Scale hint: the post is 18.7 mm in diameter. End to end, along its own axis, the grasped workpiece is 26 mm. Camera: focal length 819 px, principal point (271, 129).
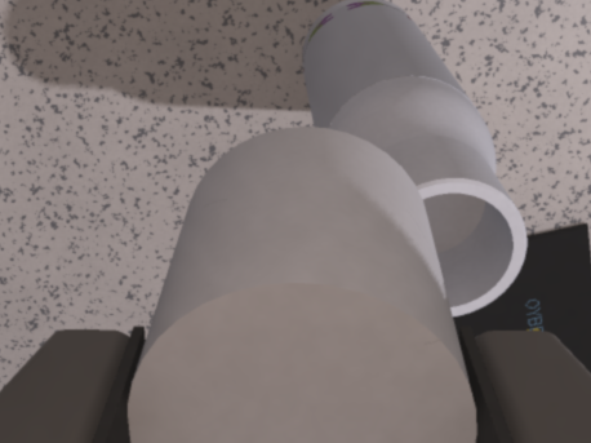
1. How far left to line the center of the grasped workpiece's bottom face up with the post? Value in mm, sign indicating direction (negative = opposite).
-13.8
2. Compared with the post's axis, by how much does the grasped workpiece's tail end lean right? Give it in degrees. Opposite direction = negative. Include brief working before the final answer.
Leading end at (306, 238)
20 mm back along its center line: (301, 370)
If it were straight, that would be at (324, 372)
The difference has a component of 20.7 px left
At about 13.1 px/mm, that's 20.7 / 13.1 = 1.6 mm
Its tail end leans asin(1.6 / 20) = 5° that way, so its leading end points right
Final answer: -5
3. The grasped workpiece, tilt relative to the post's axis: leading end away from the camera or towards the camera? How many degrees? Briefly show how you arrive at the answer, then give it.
If it were straight, the grasped workpiece would be seen about 31° from end-on
It's seen about 30° from end-on
Its tail end leans 31 - 30 = 1° towards the camera, so its leading end points away from the camera
Final answer: Away, 1°
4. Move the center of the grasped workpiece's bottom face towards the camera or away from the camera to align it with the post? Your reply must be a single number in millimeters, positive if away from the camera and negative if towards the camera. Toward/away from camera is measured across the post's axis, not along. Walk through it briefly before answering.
Leading end at (306, 238), post at (447, 252)
Gap along the axis ≈ 10.8 mm
Pushed straight on, it lands at (299, 188)
Its miss has a component of 101.9 px towards the camera
Scale that way ≈ 7.74 px/mm
Offset = 101.9 / 7.74 = 13.2 mm
Final answer: 13.2
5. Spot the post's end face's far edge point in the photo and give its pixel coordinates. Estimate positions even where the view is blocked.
(463, 316)
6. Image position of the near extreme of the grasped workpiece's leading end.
(270, 130)
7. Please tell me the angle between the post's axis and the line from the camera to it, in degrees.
34°
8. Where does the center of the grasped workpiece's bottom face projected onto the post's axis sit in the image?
(470, 307)
